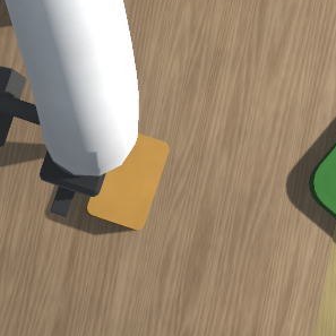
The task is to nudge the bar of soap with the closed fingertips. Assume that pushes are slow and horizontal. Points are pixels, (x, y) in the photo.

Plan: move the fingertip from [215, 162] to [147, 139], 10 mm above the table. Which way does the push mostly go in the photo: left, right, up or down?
left

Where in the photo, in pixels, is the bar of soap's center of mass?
[127, 179]

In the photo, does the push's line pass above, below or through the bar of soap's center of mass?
Above it

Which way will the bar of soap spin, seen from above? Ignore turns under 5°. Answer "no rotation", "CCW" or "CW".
CCW
